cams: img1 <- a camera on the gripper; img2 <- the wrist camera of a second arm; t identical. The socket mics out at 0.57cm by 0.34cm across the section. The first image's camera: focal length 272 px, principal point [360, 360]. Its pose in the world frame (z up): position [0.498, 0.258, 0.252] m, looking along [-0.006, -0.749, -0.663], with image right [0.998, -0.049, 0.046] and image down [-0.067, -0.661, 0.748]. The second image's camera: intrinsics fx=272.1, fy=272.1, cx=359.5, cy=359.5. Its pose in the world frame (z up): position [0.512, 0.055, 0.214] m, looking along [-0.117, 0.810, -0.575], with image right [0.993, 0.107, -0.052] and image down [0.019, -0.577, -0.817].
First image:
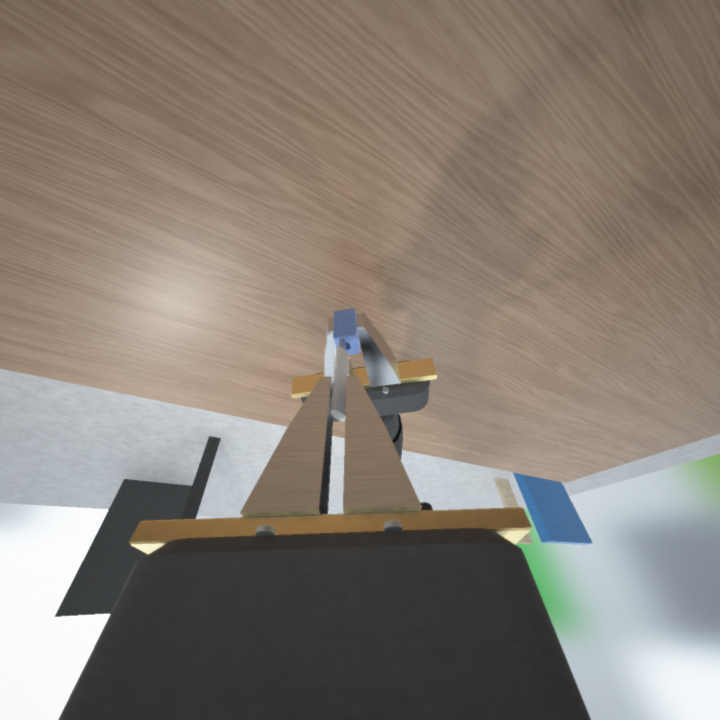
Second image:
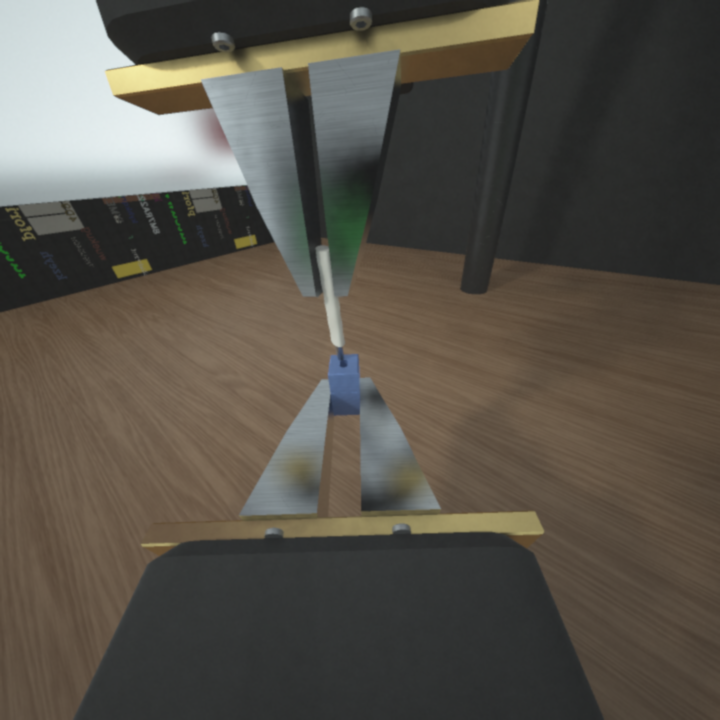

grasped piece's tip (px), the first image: [342, 341]
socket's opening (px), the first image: [347, 346]
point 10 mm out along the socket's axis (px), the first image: [347, 359]
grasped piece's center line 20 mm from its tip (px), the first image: [341, 369]
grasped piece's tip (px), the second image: [340, 357]
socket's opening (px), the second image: [343, 363]
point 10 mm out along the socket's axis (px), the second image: [341, 343]
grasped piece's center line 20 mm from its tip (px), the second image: [334, 316]
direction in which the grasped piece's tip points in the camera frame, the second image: [0.09, 0.82, 0.57]
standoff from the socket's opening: 0.2 mm
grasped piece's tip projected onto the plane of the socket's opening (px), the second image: [340, 358]
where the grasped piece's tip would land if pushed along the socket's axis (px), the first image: [342, 341]
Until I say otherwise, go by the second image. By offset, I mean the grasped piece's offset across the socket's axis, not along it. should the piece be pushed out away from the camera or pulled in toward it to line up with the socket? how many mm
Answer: pulled in toward the camera, 4.5 mm
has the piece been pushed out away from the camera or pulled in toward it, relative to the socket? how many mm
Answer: pushed out away from the camera, 4.5 mm
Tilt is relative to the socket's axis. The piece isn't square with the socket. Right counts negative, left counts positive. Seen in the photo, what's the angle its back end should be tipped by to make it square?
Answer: -2°
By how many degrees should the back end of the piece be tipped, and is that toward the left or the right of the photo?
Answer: 2°, toward the right.
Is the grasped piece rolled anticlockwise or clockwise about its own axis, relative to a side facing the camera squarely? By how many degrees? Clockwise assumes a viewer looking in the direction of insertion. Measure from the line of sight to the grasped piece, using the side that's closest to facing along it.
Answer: Unclear from this view: somewhere between 7 deg clockwise and 29 deg anticlockwise. A closer look or another angle would help.
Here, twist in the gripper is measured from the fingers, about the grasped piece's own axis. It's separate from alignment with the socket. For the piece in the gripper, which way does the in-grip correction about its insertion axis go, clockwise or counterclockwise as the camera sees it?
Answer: clockwise
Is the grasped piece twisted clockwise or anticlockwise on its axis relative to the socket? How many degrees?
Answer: Hard to tell from this view: probably between 3 deg clockwise and 32 deg anticlockwise. A closer look or another angle would help.
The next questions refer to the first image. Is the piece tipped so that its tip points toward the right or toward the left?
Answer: Its tip points toward the right.
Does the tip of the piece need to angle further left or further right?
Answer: Further left
